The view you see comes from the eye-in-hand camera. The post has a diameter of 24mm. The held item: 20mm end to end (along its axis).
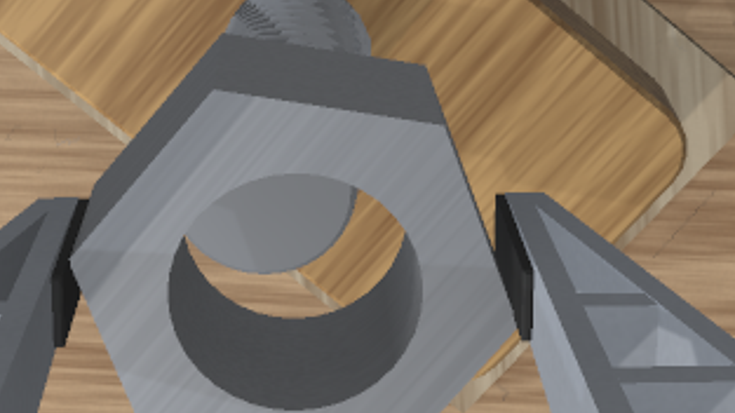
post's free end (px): (261, 188)
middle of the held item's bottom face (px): (294, 213)
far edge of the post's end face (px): (242, 269)
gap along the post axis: 16.0 mm
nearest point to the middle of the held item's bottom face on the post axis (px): (247, 242)
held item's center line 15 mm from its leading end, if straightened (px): (283, 271)
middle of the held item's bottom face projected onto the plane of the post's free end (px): (304, 162)

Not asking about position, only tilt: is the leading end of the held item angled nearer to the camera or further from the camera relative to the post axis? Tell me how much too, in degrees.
1° further

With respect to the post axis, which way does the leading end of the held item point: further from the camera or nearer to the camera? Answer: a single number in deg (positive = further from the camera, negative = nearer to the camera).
1

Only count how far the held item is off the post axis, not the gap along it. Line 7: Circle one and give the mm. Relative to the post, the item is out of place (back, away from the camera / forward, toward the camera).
Forward, toward the camera, 4.5 mm

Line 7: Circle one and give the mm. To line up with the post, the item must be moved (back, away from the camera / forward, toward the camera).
Back, away from the camera, 4.5 mm

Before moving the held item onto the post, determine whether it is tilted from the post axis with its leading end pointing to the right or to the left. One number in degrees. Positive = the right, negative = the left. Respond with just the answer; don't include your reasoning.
-4
